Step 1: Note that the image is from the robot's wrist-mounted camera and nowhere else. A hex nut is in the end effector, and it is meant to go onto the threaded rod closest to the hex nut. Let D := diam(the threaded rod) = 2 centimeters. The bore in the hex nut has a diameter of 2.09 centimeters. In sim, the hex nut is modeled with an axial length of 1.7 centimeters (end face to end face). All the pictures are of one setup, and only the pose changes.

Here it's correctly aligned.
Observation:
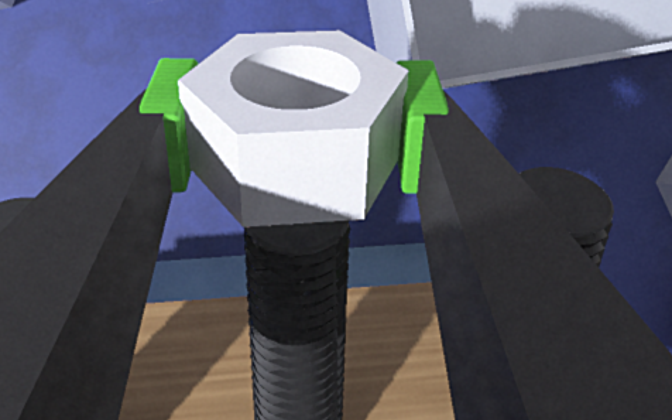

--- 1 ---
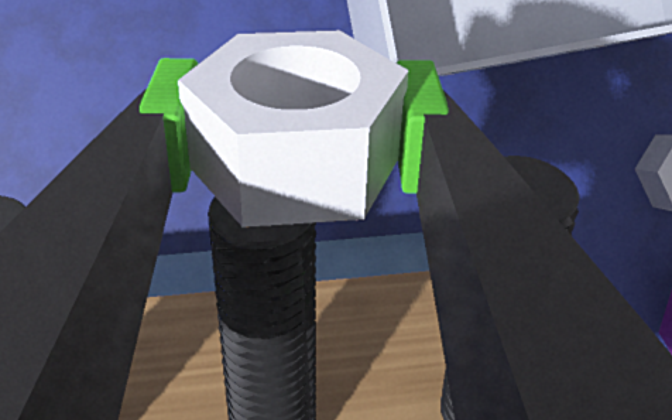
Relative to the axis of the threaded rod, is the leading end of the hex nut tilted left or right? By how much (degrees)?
0°
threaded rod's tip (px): [261, 205]
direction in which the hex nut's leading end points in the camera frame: [-0.01, 0.87, 0.48]

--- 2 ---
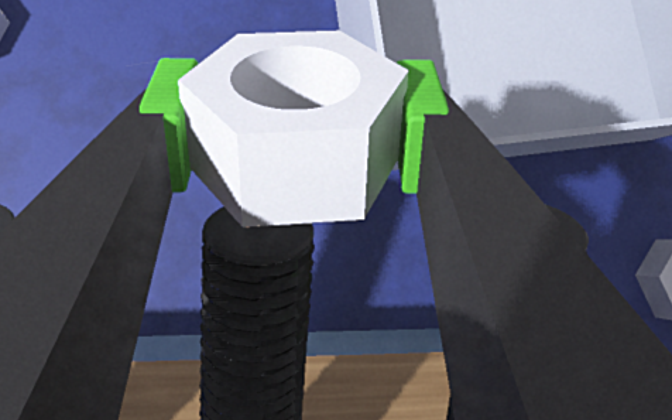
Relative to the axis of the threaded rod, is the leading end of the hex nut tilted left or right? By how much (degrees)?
right, 3°
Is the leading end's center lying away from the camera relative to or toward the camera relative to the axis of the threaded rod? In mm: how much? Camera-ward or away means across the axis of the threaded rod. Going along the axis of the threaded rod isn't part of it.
away, 3.5 mm
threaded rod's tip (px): [259, 225]
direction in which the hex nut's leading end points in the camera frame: [-0.01, 0.87, 0.48]

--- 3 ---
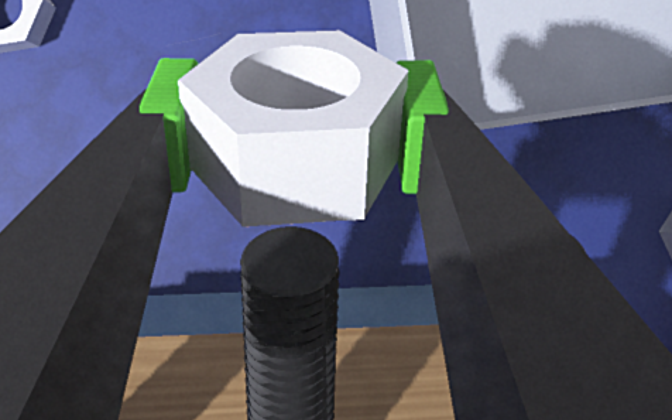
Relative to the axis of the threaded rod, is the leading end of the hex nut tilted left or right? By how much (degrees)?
0°
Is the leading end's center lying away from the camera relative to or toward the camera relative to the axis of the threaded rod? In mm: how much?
toward, 4.6 mm
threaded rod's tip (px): [289, 256]
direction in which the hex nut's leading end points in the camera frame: [-0.01, 0.87, 0.48]
